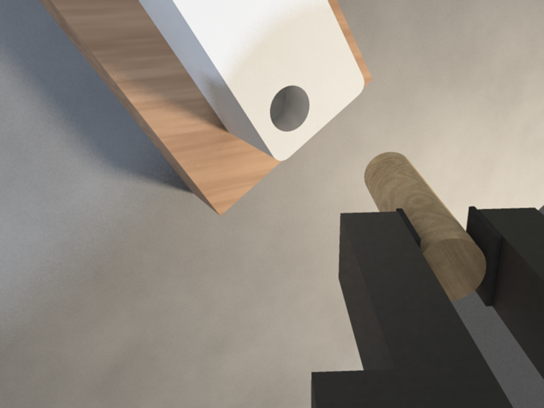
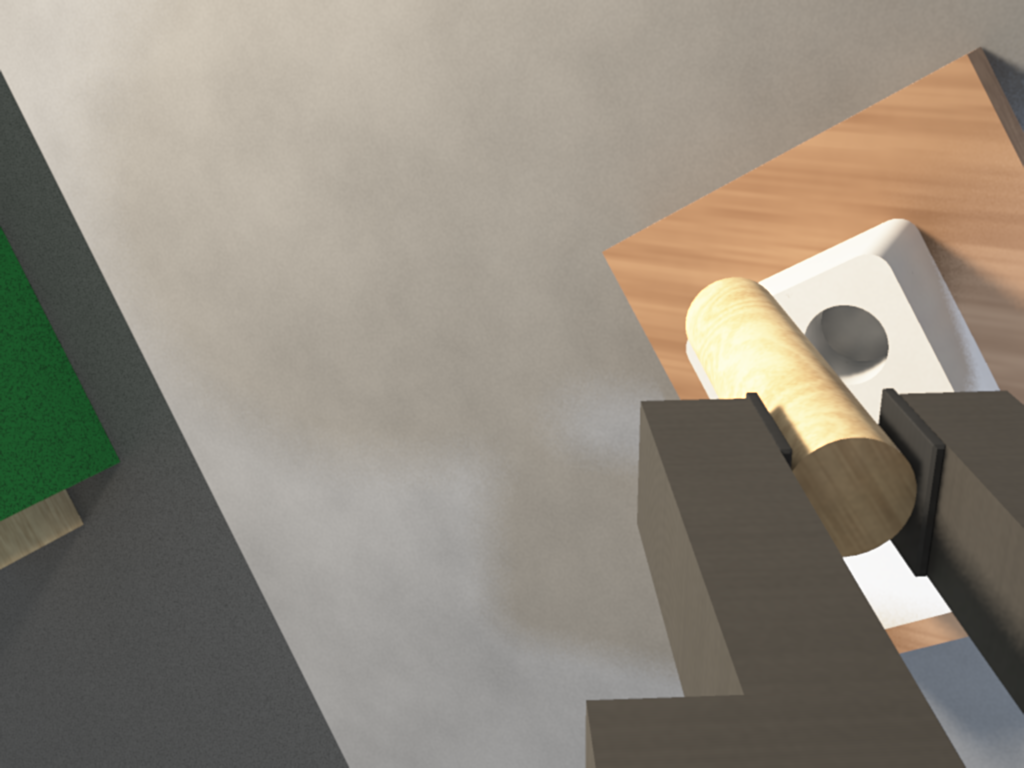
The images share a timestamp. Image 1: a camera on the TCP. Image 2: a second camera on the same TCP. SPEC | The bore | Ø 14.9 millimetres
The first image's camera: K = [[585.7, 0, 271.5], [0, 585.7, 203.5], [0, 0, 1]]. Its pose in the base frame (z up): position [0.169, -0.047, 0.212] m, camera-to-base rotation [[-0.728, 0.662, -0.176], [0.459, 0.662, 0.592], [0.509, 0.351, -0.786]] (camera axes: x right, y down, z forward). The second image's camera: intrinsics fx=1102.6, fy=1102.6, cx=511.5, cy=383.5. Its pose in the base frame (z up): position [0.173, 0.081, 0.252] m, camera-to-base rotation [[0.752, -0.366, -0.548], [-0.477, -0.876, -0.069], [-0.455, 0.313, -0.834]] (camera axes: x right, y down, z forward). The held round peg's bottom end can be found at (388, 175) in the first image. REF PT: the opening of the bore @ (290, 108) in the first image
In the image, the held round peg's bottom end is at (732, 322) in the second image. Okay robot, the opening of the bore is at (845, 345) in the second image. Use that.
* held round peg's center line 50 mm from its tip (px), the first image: (440, 255)
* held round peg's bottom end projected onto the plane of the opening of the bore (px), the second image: (790, 268)
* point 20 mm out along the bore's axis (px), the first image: (326, 124)
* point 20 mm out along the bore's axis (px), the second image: (820, 379)
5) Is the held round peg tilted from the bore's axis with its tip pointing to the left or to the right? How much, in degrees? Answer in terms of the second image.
left, 29 degrees
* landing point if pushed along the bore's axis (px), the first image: (317, 141)
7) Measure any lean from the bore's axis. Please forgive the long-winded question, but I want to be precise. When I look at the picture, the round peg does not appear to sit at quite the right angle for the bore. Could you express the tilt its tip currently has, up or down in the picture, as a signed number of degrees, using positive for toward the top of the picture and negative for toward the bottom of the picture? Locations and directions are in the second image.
+2°
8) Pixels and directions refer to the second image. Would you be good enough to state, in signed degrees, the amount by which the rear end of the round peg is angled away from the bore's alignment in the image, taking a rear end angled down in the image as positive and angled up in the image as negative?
+2°
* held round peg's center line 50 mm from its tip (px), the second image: (830, 471)
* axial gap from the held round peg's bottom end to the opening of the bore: 36.1 mm
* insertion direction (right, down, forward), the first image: [-0.51, -0.35, 0.79]
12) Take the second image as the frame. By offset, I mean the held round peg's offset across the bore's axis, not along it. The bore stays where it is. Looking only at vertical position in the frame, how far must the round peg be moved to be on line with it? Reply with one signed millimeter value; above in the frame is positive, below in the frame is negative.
-12.8 mm
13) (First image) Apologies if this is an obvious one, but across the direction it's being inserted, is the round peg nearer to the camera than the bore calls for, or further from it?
further
